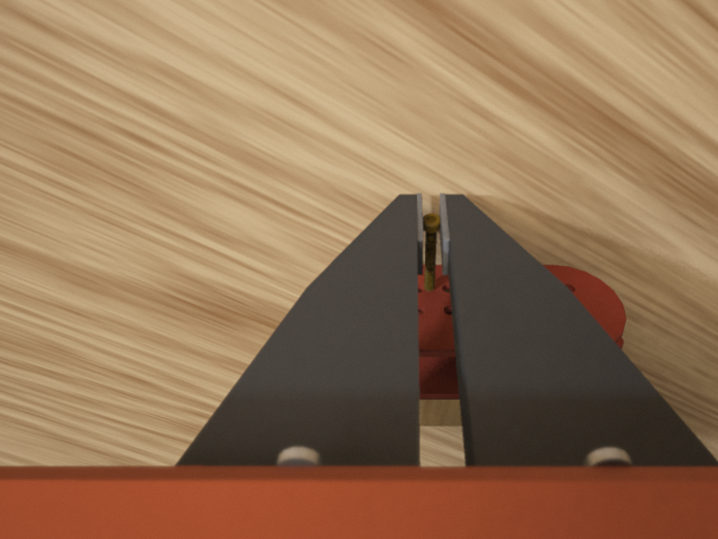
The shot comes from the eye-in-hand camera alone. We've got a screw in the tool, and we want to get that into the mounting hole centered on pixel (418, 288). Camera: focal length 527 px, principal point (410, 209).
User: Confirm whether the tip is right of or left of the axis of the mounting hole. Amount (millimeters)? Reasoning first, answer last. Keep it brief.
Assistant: Tip at (429, 287), mounting hole at (418, 288)
Gap along the axis ≈ 0.4 mm
Pushed straight in, it lands at (429, 288)
Its miss has a component of 11.4 px right
Scale that way ≈ 3.62 px/mm
Offset = 11.4 / 3.62 = 3.1 mm
Final answer: right, 3.1 mm

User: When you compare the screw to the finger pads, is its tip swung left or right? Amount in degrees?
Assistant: 0°

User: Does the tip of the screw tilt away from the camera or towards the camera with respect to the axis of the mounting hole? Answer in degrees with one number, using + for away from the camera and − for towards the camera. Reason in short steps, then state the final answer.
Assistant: If it were straight, the screw would be seen about 47° from end-on
It's seen about 38° from end-on
Its back end leans 47 - 38 = 9° towards the camera, so its tip points away from the camera
Final answer: 9
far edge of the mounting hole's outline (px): (418, 284)
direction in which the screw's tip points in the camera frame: [0.01, 0.73, 0.69]
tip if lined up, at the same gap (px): (418, 287)
